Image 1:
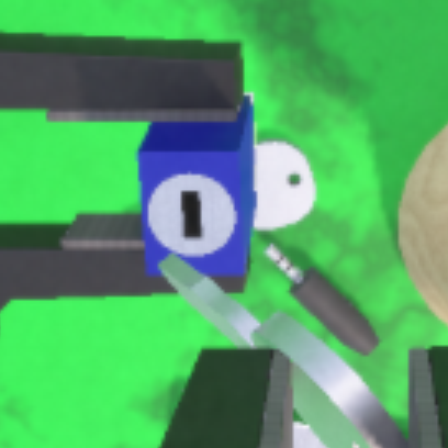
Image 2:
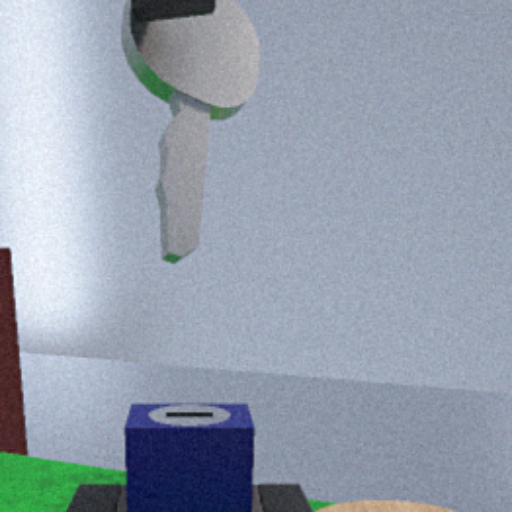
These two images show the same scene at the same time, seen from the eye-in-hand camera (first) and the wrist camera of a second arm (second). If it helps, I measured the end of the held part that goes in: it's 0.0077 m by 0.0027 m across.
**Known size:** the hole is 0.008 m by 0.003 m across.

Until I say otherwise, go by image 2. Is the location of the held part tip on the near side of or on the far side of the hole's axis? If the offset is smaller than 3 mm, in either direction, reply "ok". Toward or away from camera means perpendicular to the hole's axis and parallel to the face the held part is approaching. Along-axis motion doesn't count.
ok

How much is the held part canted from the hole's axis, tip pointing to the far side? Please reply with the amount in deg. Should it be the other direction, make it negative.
-34

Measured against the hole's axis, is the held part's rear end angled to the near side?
No

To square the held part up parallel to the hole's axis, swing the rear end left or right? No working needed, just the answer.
Left

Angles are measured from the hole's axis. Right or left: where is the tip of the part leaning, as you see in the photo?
left

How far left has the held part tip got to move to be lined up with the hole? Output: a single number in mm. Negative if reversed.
-3

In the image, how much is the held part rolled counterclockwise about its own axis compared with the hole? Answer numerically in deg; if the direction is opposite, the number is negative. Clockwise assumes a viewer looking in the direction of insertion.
+26

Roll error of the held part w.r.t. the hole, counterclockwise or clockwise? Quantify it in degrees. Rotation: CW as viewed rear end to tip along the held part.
Counterclockwise, 26°

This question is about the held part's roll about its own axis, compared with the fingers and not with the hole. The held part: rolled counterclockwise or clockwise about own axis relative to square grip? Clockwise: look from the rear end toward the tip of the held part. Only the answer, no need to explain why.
Counterclockwise
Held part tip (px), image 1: [168, 264]
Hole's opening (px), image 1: [191, 215]
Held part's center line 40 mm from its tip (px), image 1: [330, 405]
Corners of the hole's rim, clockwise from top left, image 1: [180, 191], [199, 191], [202, 238], [183, 239]
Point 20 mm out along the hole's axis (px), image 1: [175, 267]
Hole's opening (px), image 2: [189, 414]
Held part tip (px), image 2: [171, 258]
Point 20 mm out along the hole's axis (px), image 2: [189, 293]
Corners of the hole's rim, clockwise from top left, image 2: [166, 412], [213, 412], [213, 417], [165, 417]
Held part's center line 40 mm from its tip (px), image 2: [192, 51]
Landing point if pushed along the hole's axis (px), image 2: [172, 415]
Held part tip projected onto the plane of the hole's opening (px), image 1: [189, 198]
